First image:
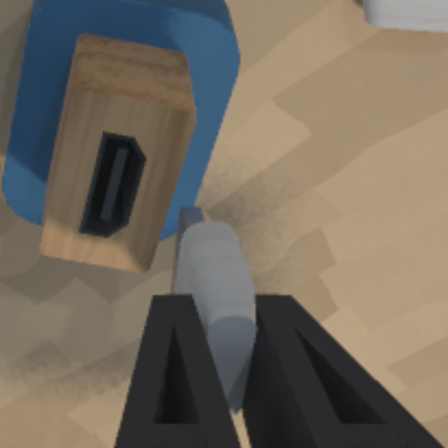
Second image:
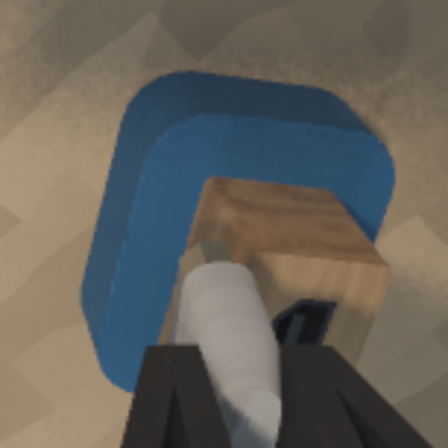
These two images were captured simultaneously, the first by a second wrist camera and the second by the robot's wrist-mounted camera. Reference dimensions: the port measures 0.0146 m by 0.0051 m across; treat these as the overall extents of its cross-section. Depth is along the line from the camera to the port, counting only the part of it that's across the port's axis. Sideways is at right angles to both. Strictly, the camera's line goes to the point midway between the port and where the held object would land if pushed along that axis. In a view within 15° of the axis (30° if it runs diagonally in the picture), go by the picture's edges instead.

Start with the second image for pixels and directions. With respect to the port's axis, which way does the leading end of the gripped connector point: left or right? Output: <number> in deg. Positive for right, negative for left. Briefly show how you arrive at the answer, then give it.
Leading end at (195, 297)
20 mm back along its center line: (227, 413)
If it were straight, that would be at (245, 405)
The difference has a component of 20.2 px left
At about 10.95 px/mm, that's 20.2 / 10.95 = 1.8 mm
Its tail end leans asin(1.8 / 20) = 5° that way, so its leading end points right
=> 5
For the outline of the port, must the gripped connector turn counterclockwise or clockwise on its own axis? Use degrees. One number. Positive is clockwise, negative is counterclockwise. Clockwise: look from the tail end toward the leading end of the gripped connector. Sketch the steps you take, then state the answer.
Across its leading end, its midline runs from (174, 297) to (216, 297)
Matched to the port, that would run from (174, 294) to (215, 300)
So it's rolled about 9° counterclockwise
=> 9
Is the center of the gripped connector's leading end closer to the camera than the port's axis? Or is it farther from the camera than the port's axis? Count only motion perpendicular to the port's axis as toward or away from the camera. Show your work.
The second image: leading end at (195, 297), port at (286, 361)
The first image: leading end at (190, 249), port at (113, 188)
Let g be the gap along the axis, d the offset away from the second image's camera, and s the offset to the right in the second image
s ≈ -5.6 mm
In the second image it looks -10.4 mm out along the axis: 0.61 g + 0.79 d + 0.03 s = -10.4
In the first image it looks 8.6 mm out along the axis: 0.51 g - 0.78 d + 0.37 s = 8.6
Solving: g = 0.5 mm, d = -13.3 mm
=> Closer
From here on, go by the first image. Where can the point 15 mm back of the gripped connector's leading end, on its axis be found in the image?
(208, 311)
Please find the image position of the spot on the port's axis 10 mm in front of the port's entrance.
(113, 228)
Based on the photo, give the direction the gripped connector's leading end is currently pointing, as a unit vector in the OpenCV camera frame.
[0.00, -0.61, 0.80]
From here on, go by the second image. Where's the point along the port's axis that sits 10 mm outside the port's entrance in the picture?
(315, 412)
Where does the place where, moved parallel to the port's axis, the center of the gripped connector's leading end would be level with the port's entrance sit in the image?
(194, 295)
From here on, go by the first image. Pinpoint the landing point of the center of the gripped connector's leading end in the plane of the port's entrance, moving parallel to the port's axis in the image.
(190, 247)
